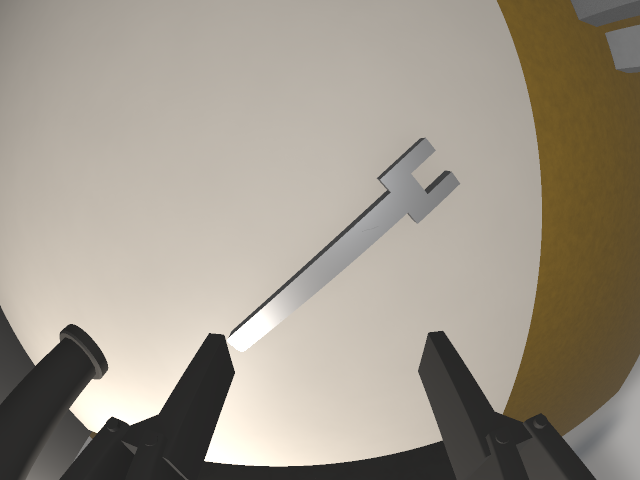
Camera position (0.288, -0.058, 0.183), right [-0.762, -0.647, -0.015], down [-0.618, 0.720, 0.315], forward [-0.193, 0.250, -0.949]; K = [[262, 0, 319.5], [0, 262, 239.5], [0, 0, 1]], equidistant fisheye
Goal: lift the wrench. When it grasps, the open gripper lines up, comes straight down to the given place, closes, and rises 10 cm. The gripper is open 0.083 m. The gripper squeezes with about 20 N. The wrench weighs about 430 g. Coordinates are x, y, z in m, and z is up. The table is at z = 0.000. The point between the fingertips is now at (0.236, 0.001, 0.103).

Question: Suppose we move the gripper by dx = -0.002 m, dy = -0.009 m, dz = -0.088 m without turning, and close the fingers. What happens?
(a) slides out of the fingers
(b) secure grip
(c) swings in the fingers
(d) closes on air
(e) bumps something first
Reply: d

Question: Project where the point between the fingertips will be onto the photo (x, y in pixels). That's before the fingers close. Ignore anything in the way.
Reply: (336, 262)
